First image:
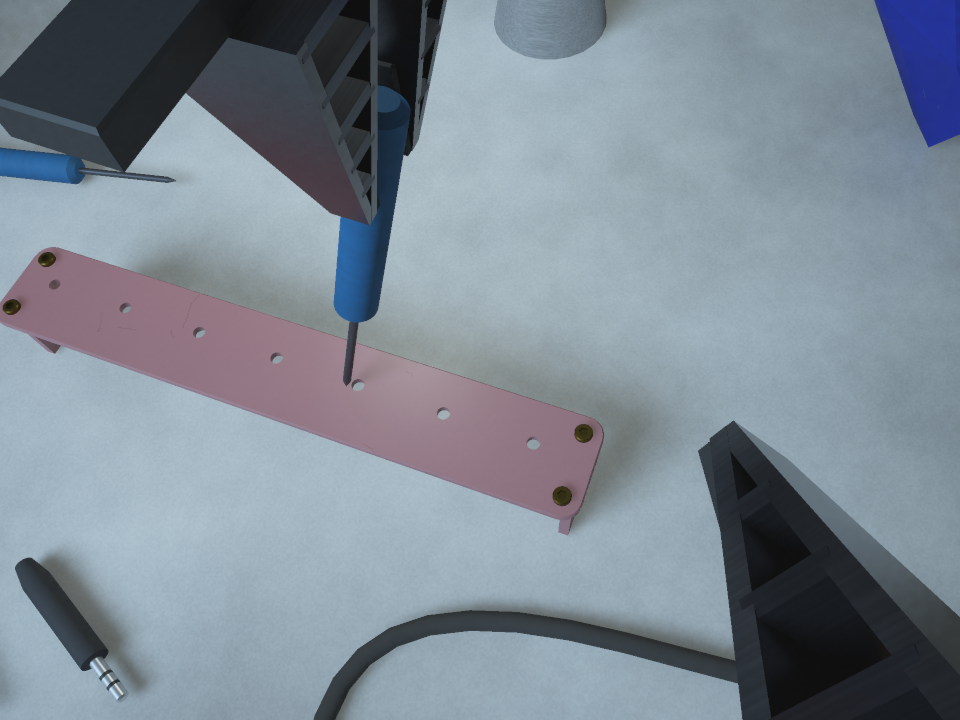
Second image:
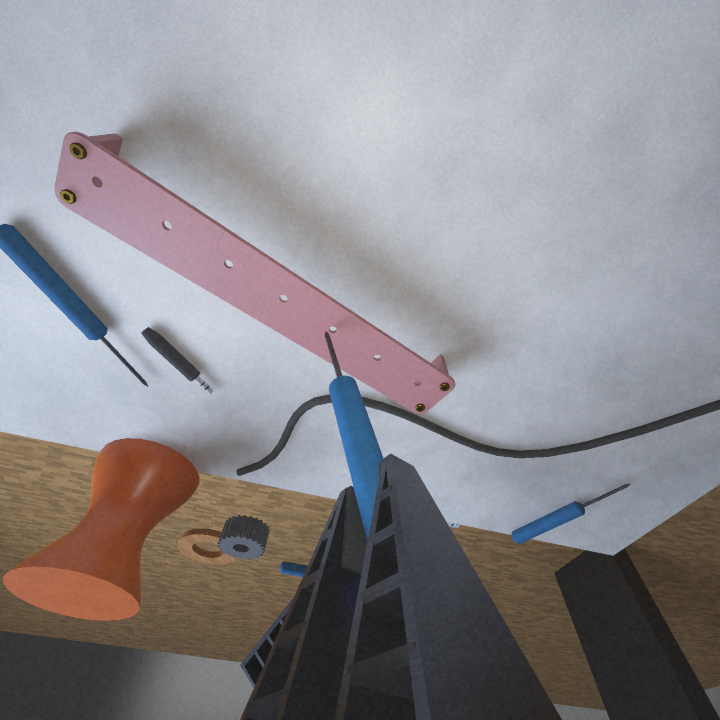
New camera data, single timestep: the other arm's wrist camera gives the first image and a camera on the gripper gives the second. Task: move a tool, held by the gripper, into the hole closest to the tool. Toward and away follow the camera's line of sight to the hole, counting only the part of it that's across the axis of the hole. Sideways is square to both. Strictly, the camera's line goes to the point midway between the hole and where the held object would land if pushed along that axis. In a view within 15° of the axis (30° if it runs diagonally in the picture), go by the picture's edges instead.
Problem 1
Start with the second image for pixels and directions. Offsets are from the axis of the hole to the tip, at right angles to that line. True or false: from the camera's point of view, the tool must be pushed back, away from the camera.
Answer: False
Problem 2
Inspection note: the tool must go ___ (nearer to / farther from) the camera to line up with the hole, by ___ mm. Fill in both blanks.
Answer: Nearer to, 0.7 mm
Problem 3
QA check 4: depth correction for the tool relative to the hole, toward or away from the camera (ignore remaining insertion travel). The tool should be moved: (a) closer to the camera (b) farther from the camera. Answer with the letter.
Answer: a
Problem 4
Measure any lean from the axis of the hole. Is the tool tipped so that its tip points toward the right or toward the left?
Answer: Its tip points toward the left.
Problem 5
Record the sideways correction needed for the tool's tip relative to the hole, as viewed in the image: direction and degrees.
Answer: Right, 15.1°
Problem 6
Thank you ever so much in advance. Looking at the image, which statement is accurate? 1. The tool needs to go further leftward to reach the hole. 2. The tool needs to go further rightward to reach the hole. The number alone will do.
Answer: 2
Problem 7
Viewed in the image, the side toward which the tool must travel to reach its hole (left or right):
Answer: Right
